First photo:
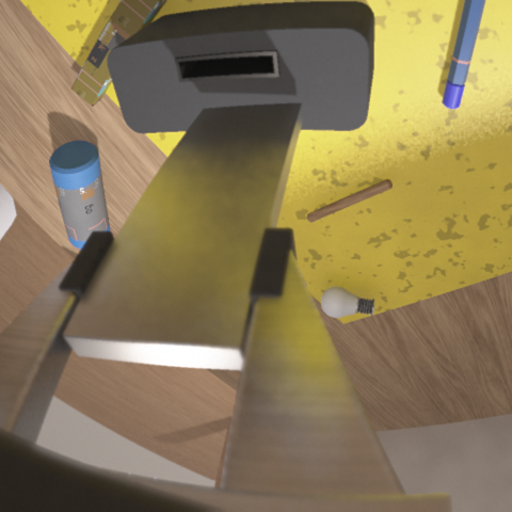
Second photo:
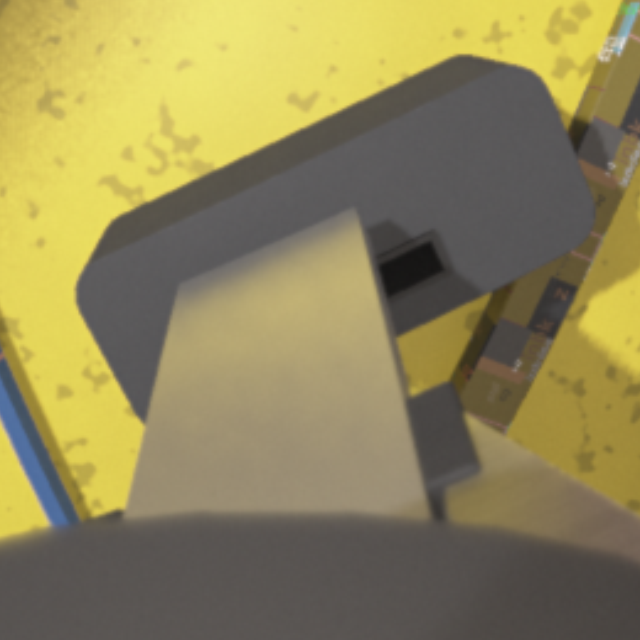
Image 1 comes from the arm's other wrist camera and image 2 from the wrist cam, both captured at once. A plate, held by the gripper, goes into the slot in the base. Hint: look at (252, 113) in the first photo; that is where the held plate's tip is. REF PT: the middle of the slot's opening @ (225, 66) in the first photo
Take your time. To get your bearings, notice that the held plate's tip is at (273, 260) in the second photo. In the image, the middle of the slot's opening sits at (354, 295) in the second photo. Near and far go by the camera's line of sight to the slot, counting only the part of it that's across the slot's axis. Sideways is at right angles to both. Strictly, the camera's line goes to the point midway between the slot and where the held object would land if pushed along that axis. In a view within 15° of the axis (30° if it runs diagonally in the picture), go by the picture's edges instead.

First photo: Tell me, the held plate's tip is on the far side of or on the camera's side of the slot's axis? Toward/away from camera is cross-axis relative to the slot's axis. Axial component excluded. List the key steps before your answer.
The first photo: tip at (252, 113), slot at (225, 66)
The second photo: tip at (273, 260), slot at (354, 295)
Let g be the gap along the axis, d the offset away from the first photo's camera, and s the offset to the right in the first photo
s ≈ 18.1 mm
In the first photo it looks 5.9 mm out along the axis: 0.5 g + 0.86 d - 0.1 s = 5.9
In the second photo it looks -11.6 mm out along the axis: 0.32 g - 0.74 d - 0.59 s = -11.6
Solving: g = 7.6 mm, d = 4.5 mm
Answer: far side
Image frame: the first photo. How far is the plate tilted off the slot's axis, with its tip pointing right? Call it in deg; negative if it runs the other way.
-1
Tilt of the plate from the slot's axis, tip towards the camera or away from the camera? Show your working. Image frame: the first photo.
If it were straight, the plate would be seen about 33° from end-on
It's seen about 26° from end-on
Its tail end leans 33 - 26 = 7° towards the camera, so its tip points away from the camera
Answer: away
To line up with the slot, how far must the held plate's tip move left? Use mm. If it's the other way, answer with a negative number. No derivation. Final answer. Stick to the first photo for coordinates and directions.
+18.1
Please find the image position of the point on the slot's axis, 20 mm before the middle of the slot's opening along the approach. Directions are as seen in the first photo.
(204, 90)
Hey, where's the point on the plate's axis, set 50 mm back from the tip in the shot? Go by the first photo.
(213, 191)
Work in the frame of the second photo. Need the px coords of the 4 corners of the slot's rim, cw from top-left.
(262, 319), (431, 239), (445, 270), (277, 349)
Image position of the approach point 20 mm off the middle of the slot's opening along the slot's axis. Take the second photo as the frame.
(368, 328)
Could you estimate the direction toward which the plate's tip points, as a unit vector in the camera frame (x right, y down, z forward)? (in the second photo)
[0.04, -0.23, 0.97]
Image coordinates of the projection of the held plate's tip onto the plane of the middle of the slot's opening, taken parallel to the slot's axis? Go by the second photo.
(271, 250)
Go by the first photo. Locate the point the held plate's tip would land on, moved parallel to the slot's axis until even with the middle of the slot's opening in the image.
(258, 103)
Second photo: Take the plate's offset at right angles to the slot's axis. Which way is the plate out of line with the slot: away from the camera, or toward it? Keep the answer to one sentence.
It is out of line toward the camera.
